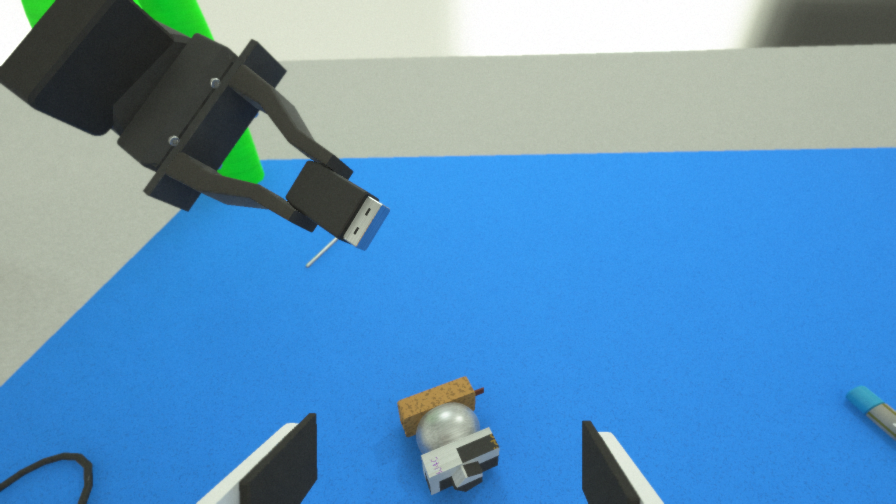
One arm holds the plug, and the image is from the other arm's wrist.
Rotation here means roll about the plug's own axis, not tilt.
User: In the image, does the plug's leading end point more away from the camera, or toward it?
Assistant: toward
